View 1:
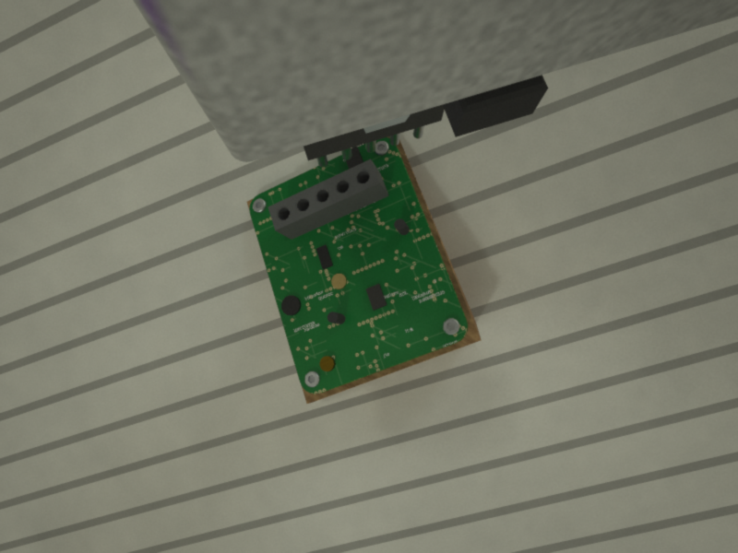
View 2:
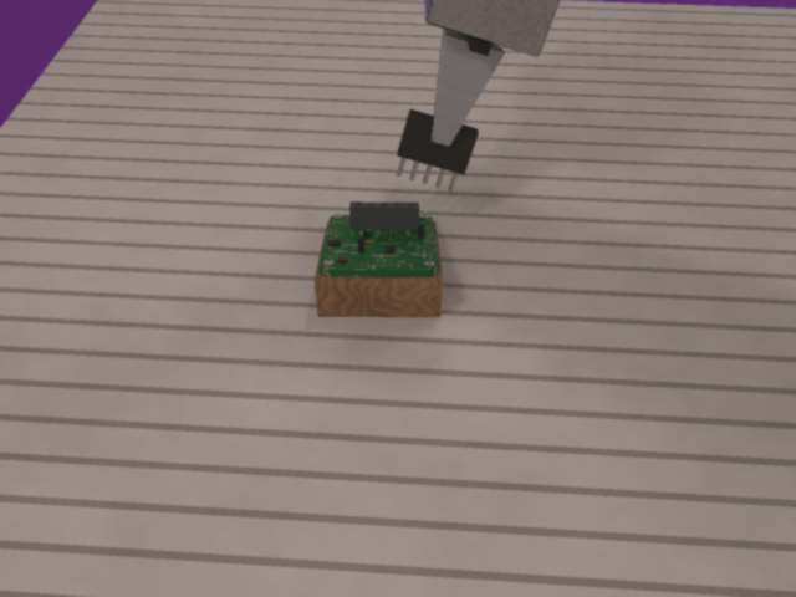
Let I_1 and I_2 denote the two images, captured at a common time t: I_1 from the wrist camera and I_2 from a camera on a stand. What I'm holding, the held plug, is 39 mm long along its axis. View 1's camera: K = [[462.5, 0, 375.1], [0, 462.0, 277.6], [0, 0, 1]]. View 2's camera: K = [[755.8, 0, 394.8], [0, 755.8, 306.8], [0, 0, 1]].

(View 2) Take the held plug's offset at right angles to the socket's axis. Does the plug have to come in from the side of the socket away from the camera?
Yes
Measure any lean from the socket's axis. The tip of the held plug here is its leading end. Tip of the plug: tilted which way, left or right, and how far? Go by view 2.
16° to the left
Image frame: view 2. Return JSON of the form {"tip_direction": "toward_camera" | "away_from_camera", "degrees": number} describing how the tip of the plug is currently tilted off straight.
{"tip_direction": "away_from_camera", "degrees": 3}
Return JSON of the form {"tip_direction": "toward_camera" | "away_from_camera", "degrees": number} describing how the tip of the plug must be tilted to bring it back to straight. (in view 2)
{"tip_direction": "toward_camera", "degrees": 3}
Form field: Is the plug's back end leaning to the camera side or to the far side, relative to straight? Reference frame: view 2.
The back end leans 3° to the camera side.
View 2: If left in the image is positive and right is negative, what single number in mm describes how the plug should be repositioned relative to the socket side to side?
+23.6 mm
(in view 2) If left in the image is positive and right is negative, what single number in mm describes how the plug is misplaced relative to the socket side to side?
-23.6 mm
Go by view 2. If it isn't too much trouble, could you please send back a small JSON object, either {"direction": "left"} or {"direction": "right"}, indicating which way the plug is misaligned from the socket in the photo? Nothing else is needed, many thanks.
{"direction": "right"}
